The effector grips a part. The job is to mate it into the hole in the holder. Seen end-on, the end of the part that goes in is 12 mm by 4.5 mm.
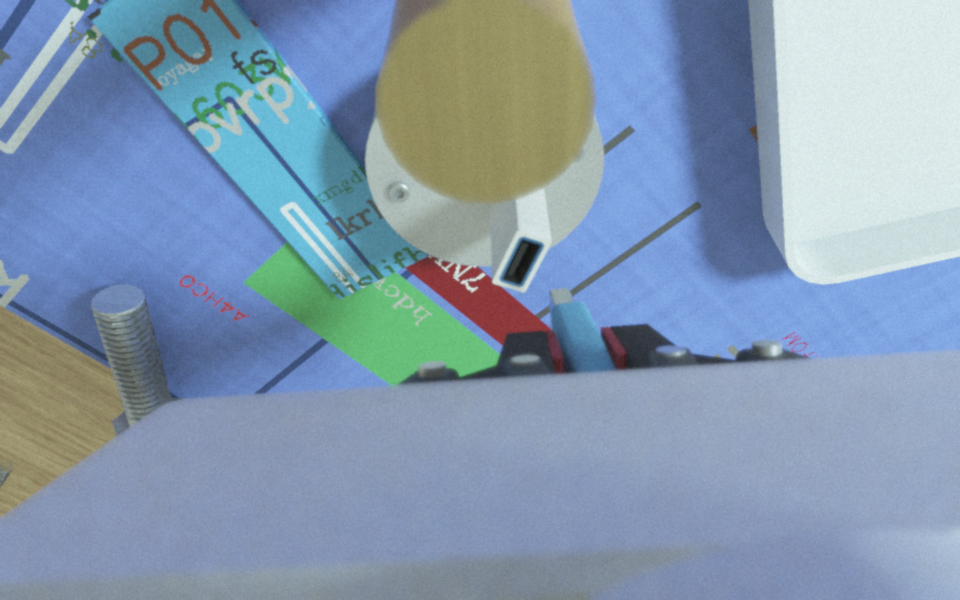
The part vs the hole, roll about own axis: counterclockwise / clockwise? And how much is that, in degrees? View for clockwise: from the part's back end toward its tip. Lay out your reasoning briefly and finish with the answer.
Across its tip, its midline runs from (549, 312) to (569, 310)
Matched to the hole, that would run from (550, 309) to (568, 314)
So it's rolled about 26° counterclockwise
=> 26 deg counterclockwise

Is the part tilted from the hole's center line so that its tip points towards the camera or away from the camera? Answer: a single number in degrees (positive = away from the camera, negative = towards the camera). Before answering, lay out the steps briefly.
Tip at (559, 311)
20 mm back along its center line: (577, 357)
If it were straight, that would be at (568, 373)
The difference has a component of 13.1 px towards the camera
At about 3.53 px/mm, that's 13.1 / 3.53 = 3.7 mm
Its back end leans asin(3.7 / 20) = 11° that way, so its tip points away from the camera
=> 11

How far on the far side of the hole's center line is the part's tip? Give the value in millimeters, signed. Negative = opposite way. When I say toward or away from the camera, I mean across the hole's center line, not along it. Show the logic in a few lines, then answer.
Tip at (559, 311), hole at (521, 262)
Gap along the axis ≈ 11.2 mm
Pushed straight in, it lands at (555, 282)
Its miss has a component of 23.5 px away from the camera
Scale that way ≈ 3.4 px/mm
Offset = 23.5 / 3.4 = 6.9 mm
=> 6.9

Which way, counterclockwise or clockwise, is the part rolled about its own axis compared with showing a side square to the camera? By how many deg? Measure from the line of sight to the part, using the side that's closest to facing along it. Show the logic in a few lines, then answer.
Across its tip, its midline runs from (549, 312) to (569, 310)
Square to the camera, that would run from (550, 315) to (568, 308)
So it's rolled about 16° clockwise
=> 16 deg clockwise

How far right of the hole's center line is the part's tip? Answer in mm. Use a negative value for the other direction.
7.4

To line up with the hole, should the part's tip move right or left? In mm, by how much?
7.4 mm left
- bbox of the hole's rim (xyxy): [501, 238, 541, 285]
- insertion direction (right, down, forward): [-0.01, -0.62, 0.78]
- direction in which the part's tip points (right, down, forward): [-0.09, -0.45, 0.89]
